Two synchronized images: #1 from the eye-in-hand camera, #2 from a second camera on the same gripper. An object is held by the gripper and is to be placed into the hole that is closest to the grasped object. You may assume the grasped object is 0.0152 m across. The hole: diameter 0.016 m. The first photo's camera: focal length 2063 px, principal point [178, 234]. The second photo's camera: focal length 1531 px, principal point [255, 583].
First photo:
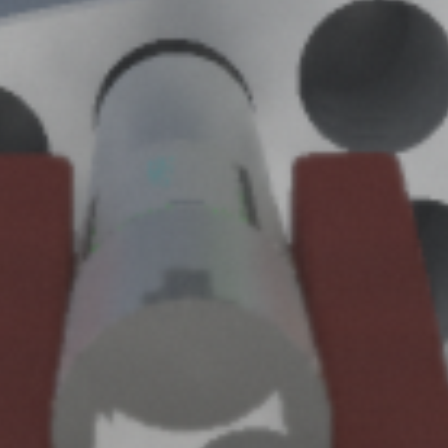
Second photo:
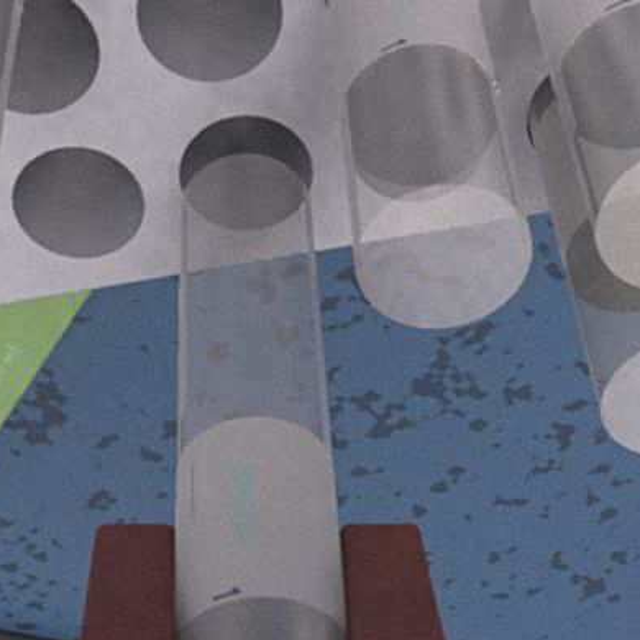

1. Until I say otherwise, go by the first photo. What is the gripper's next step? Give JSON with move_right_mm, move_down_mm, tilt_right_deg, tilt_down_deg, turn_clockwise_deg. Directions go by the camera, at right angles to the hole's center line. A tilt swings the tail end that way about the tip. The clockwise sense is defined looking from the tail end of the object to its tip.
{"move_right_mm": -0.1, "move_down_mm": 0.0, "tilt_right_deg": 0, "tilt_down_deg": 0, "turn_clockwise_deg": 0}
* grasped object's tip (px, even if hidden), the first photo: [176, 130]
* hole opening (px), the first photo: [174, 118]
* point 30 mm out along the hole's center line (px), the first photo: [178, 182]
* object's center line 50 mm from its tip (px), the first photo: [182, 258]
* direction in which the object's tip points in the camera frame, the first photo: [-0.01, -0.24, 0.97]
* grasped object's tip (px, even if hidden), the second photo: [245, 205]
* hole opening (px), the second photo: [246, 174]
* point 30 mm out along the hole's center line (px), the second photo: [250, 338]
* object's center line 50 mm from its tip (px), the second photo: [256, 517]
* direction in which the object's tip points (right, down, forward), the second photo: [-0.02, -0.75, 0.66]
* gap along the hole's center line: 6.2 mm
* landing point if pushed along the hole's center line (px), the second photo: [244, 175]
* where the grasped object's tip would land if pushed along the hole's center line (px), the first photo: [175, 118]

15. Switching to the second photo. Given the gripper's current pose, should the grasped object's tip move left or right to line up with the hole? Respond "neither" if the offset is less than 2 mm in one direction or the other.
neither

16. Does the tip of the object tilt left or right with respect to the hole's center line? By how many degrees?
0°

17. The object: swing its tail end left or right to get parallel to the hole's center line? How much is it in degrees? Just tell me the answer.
0°
